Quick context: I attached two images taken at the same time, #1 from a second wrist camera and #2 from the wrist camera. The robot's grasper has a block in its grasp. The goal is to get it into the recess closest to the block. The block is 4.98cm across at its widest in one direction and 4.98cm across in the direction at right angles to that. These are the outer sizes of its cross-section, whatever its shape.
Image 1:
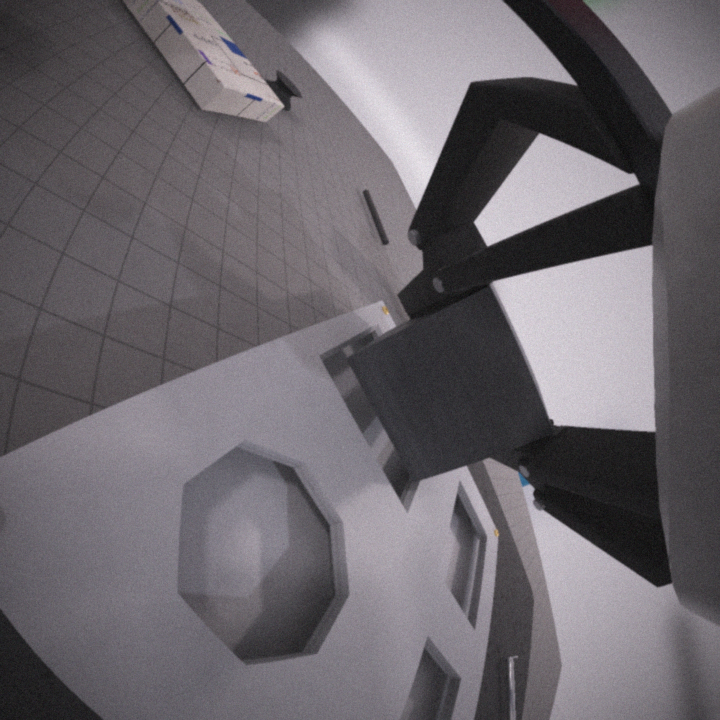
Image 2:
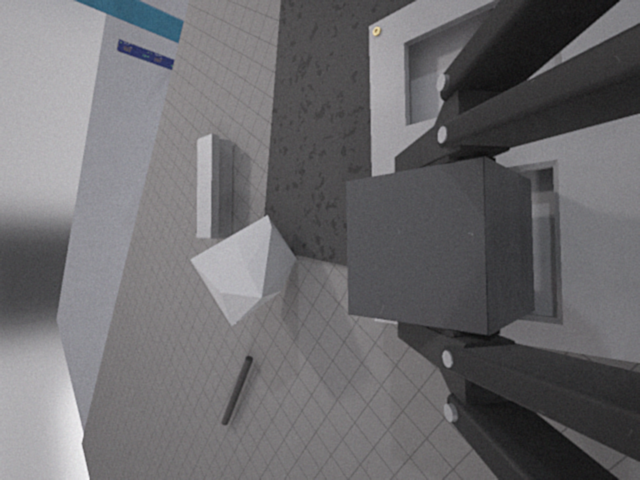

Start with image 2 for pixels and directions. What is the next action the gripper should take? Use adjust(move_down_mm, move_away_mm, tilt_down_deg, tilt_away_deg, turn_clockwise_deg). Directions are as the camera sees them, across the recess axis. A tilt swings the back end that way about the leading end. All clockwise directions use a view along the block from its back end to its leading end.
adjust(-1.0, -2.2, 0, 0, 0)
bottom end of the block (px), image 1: (399, 397)
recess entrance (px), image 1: (391, 405)
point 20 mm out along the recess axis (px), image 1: (436, 386)
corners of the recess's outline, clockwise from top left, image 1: (324, 359), (378, 328), (434, 434), (406, 505)
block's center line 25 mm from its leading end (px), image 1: (456, 373)
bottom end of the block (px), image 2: (467, 245)
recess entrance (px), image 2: (475, 243)
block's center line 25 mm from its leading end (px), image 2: (441, 246)
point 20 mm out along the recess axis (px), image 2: (456, 243)
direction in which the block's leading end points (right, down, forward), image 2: [0.69, 0.01, 0.72]
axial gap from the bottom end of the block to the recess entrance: 3.7 mm
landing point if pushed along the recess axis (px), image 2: (470, 245)
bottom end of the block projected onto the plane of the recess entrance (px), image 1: (391, 401)
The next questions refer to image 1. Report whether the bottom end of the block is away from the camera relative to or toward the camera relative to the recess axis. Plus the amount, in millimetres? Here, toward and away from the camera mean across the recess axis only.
away, 1.9 mm
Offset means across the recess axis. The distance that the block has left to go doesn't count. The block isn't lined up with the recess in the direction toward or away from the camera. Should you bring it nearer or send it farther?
Nearer
